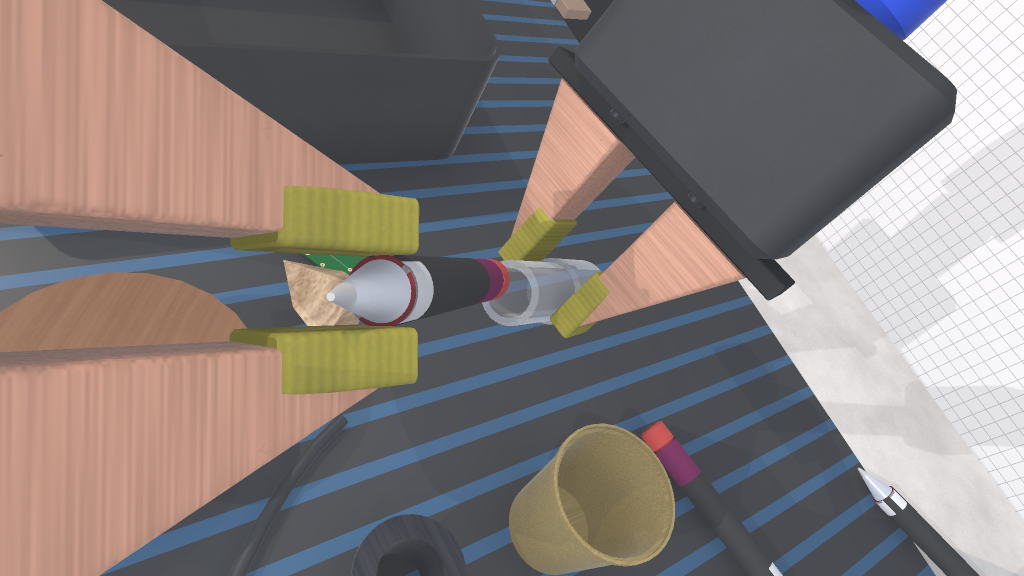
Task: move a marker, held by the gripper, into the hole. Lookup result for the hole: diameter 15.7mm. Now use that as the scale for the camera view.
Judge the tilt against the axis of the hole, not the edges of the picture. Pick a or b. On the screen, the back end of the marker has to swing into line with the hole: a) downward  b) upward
b
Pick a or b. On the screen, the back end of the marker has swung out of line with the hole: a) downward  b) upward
a
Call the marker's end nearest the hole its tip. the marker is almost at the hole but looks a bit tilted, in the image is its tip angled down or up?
its tip is angled up.
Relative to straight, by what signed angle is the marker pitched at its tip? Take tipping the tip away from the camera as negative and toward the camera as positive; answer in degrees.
-18°
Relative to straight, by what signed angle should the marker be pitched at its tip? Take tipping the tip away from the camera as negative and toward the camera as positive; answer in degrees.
+18°
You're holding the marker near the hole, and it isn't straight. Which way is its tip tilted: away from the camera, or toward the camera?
away
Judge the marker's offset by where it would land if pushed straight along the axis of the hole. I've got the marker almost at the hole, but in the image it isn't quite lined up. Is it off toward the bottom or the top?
top
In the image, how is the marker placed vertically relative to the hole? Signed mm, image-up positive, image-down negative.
+4.3 mm
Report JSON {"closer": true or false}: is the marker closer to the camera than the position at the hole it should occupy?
{"closer": false}
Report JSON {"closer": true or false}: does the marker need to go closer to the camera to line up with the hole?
{"closer": true}
